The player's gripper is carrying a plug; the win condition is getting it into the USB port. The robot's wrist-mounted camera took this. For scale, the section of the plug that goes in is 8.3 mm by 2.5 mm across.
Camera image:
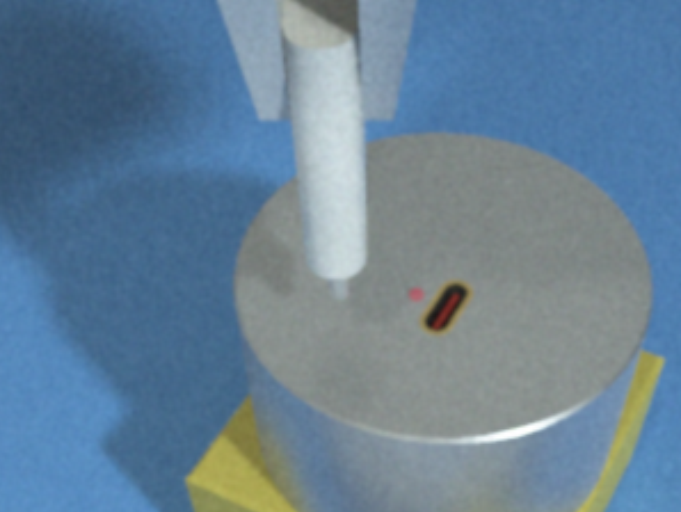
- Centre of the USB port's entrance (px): (446, 307)
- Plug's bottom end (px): (340, 274)
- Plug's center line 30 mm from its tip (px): (325, 62)
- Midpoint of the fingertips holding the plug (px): (328, 97)
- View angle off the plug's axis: 42°
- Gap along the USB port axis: 9.4 mm
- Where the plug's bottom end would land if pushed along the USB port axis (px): (342, 326)
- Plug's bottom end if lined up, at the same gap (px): (450, 254)
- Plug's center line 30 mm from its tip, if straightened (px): (328, 53)

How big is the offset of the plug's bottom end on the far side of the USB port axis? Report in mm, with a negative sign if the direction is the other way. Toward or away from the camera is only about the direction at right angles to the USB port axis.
-3.6

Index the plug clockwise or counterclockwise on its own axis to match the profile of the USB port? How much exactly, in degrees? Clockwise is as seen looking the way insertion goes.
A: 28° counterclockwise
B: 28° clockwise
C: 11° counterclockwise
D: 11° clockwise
B

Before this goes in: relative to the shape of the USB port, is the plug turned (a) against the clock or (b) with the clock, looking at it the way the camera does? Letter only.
a

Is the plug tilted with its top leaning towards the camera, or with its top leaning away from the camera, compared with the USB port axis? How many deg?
Towards, 3°

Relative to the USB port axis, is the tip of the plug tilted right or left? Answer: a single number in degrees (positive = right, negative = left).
0
